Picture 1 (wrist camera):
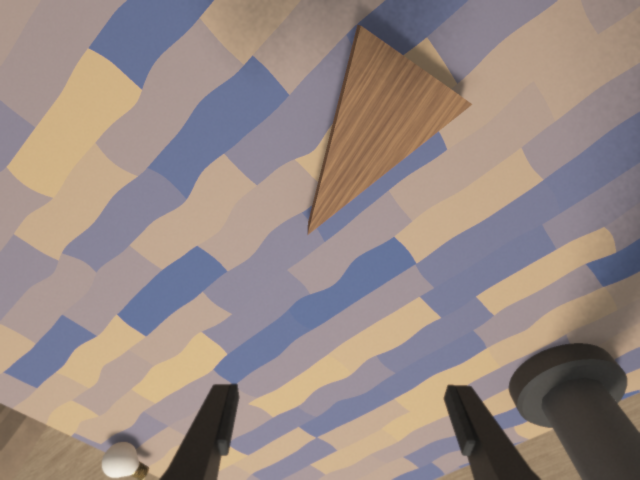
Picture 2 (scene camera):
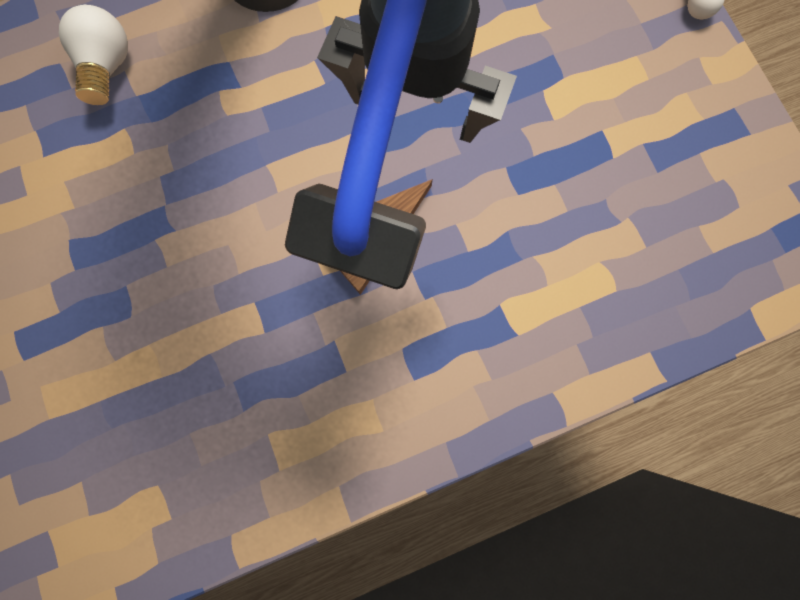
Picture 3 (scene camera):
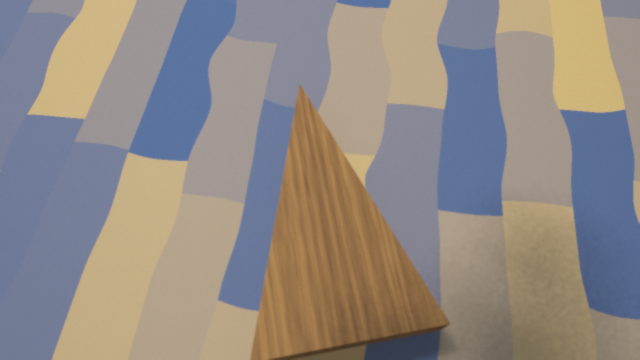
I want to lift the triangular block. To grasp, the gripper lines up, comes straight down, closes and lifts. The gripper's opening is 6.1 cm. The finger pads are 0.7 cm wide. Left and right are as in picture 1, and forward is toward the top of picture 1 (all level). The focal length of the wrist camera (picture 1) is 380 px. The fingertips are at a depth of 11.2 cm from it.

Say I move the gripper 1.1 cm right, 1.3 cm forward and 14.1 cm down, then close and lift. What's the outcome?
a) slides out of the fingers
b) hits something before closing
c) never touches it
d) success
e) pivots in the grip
d

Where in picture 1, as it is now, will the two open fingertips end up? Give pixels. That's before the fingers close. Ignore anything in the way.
[294, 171] and [396, 173]
